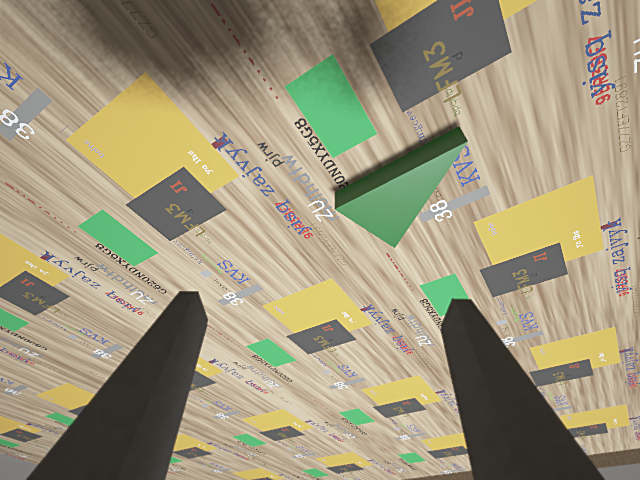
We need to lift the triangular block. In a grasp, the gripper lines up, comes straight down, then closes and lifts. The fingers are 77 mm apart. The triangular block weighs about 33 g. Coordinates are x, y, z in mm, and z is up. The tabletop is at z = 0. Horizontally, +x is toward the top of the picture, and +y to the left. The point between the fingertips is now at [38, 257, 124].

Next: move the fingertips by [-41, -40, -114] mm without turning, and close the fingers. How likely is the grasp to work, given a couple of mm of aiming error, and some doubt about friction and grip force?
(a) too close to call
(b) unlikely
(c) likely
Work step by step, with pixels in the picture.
Open fingertips: [329, 201] and [452, 203]
Their height above the table: 10 mm
Way in: clear.
The fingers overlap it by 8 mm from their tips.
Width at the pads: 55 mm
Once gripped, the pads press on it about 10° from head-on.
Weight: about 33 g
Center of mass: [393, 195], 11 mm horizontally from the middle of where it's gripped
The pads can hold that.
Answer: c

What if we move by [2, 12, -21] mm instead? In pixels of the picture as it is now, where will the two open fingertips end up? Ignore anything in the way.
[184, 254] and [399, 259]

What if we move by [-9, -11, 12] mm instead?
[234, 354] and [484, 361]

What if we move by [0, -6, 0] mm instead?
[220, 305] and [464, 312]

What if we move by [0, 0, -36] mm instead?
[228, 231] and [424, 236]

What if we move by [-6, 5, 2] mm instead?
[191, 320] and [428, 327]

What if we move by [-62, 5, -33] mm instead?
[239, 327] and [392, 331]

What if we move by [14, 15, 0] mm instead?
[141, 274] and [404, 281]

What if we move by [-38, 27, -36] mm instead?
[184, 291] and [348, 296]
